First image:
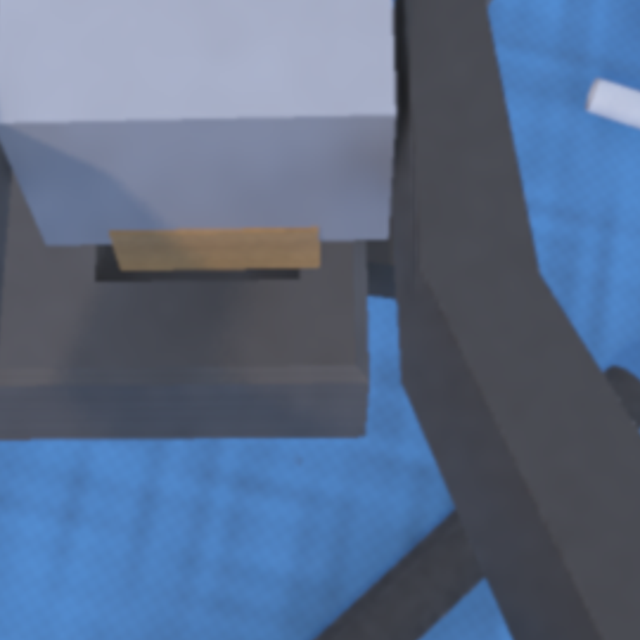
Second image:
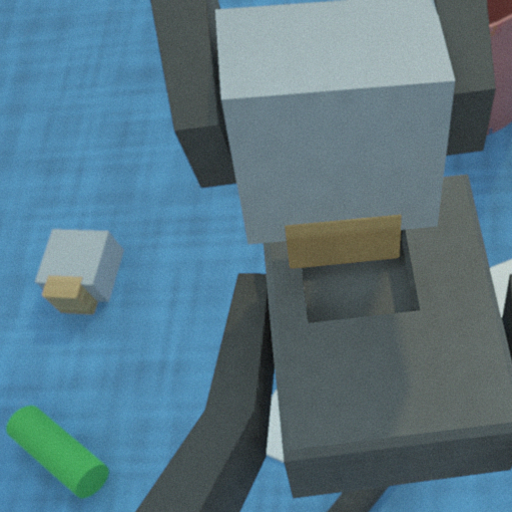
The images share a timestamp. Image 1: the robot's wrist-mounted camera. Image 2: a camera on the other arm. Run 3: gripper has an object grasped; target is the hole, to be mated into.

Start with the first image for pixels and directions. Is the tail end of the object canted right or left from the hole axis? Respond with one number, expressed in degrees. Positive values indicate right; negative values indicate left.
-1
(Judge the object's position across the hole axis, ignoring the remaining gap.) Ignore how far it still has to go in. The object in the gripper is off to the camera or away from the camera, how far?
To the camera, 3 mm.
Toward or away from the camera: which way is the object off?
Toward the camera
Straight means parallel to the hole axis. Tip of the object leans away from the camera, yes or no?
Yes
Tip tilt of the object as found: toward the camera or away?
As found, the tip is tilted 3° away from the camera.
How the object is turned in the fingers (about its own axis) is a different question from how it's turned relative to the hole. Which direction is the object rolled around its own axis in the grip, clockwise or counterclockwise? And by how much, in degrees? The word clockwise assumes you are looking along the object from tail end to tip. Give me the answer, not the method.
1° counterclockwise
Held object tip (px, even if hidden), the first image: (221, 178)
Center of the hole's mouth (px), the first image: (197, 186)
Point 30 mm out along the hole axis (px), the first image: (173, 5)
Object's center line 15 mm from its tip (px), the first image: (208, 101)
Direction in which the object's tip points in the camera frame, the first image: [0.07, 0.36, 0.93]
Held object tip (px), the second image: (338, 222)
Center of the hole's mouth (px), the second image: (357, 269)
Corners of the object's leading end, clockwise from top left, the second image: (283, 189), (381, 180), (395, 258), (292, 268)
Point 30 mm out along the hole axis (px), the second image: (353, 119)
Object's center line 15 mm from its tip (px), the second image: (335, 142)
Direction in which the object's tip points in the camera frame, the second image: [-0.03, 0.50, 0.87]
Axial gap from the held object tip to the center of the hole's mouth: 8 mm
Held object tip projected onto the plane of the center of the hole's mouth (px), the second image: (340, 255)
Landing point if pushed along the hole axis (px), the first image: (225, 217)
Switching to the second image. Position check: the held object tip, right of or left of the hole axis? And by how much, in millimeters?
2 mm left
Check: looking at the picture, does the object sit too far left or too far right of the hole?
Too far left
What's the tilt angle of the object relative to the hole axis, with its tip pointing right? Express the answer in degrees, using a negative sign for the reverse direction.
-1
